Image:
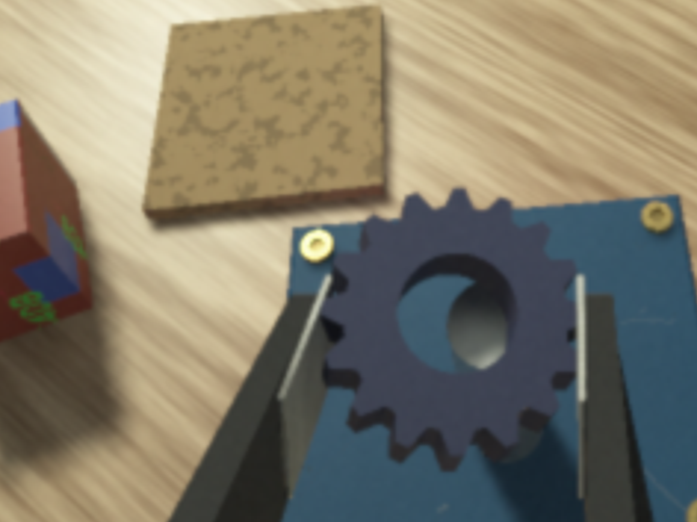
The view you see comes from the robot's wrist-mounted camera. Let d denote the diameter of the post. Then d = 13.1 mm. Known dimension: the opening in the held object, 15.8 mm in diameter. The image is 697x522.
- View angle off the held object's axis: 20.8°
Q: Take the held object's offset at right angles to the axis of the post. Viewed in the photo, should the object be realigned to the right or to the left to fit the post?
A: Right
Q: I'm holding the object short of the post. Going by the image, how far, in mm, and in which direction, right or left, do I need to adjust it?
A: 6 mm, right
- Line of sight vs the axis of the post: 21.9°
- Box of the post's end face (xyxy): [446, 277, 539, 369]
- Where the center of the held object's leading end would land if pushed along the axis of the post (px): (452, 343)
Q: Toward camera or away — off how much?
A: 2 mm toward the camera.
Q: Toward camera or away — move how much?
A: 2 mm away from the camera.
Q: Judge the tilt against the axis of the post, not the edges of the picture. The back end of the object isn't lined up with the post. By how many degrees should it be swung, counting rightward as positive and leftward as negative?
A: -12.8°
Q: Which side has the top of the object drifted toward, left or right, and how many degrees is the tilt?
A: Right, 12.8°
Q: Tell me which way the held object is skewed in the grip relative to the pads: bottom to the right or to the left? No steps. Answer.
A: Left
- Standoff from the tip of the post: 0.4 cm
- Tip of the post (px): (493, 322)
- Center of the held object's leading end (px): (449, 331)
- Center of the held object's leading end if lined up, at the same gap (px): (491, 310)
